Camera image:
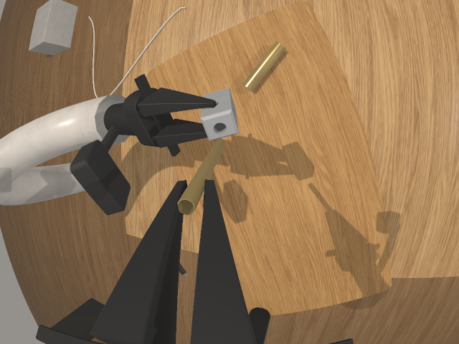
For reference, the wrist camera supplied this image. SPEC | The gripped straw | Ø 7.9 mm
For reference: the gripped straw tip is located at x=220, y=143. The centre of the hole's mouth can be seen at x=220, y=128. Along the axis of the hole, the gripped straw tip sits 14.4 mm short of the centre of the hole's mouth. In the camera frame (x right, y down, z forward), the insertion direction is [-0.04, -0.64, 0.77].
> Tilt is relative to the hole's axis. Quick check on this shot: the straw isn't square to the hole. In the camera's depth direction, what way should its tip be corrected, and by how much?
Toward the camera, 17°
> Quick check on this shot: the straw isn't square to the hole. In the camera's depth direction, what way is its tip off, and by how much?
Away from the camera, 17°
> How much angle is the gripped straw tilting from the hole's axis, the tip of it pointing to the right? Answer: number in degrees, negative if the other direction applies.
9
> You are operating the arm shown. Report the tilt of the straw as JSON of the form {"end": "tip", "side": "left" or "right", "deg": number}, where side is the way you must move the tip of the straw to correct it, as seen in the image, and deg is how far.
{"end": "tip", "side": "left", "deg": 9}
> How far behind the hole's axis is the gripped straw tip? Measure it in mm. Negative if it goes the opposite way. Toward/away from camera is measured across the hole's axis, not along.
5
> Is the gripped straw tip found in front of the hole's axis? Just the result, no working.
No
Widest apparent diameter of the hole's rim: 13 px
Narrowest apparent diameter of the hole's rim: 11 px
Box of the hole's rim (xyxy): [213, 122, 226, 134]
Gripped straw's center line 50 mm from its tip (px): x=207, y=167
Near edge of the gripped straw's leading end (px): x=220, y=138
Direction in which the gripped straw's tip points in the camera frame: [0.12, -0.39, 0.91]
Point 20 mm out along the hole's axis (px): x=220, y=141
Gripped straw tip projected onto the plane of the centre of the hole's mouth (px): x=220, y=133
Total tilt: 19°
